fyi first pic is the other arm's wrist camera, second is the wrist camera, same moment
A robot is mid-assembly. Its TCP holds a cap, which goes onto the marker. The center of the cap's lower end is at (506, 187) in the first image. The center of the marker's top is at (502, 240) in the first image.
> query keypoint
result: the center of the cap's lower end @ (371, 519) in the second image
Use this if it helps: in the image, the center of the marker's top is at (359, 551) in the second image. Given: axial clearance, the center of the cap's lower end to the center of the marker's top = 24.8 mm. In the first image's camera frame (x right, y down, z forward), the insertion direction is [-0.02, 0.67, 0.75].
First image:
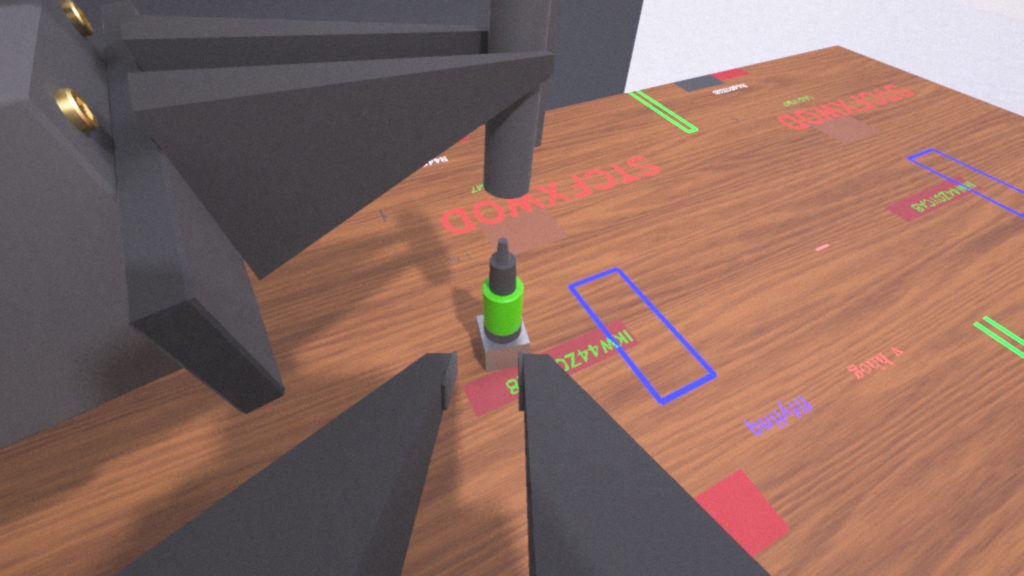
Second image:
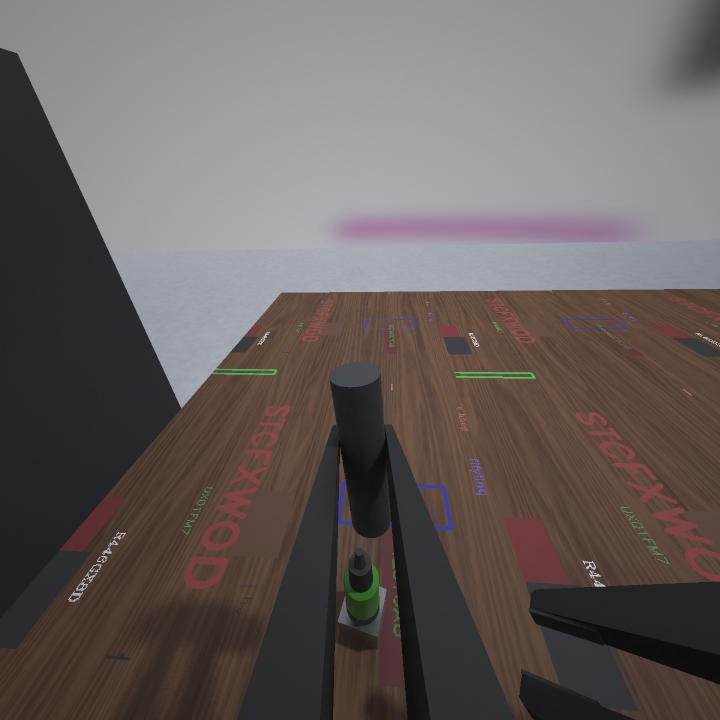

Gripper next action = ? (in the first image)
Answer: Swing the cap's top 3.4° left and 5.8° towards the camera, pivoting on its bottom. Move the cap 0.9 mm left and 5.4 mm away from the camera. Then push it straight on.
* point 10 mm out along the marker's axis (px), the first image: (502, 216)
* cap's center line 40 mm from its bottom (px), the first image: (518, 24)
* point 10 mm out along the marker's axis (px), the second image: (358, 537)
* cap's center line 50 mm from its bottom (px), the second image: (357, 393)
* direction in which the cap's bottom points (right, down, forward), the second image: [0.09, 0.89, 0.44]
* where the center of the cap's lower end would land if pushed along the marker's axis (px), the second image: (372, 556)
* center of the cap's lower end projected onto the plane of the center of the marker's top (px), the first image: (505, 251)
